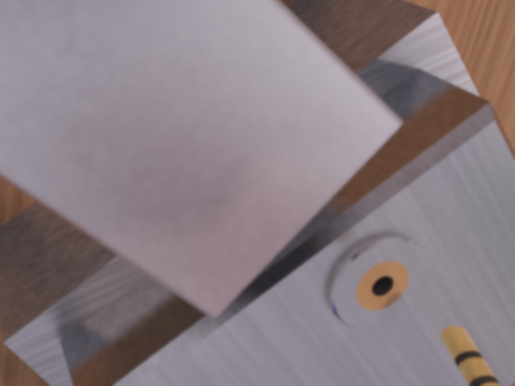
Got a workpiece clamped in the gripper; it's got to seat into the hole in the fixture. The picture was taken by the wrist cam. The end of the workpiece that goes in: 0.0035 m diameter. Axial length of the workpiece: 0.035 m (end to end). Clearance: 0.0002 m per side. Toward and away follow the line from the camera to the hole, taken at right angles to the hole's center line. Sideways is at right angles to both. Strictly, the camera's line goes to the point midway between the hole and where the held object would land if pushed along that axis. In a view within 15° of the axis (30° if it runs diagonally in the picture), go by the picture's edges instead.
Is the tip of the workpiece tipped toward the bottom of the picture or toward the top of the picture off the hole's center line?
Up
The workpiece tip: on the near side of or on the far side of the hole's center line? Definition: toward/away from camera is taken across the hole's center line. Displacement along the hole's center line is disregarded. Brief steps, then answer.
Tip at [450, 330], hole at [382, 286]
Gap along the axis ≈ 10.4 mm
Pushed straight in, it lands at [398, 282]
Its miss has a component of 7.8 px to the far side
Scale that way ≈ 4.38 px/mm
Offset = 7.8 / 4.38 = 1.8 mm
Answer: Far side
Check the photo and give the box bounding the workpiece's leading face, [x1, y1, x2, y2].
[441, 325, 459, 335]
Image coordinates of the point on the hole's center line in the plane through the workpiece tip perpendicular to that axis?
[433, 335]
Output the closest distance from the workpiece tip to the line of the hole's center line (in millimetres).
2.8 mm
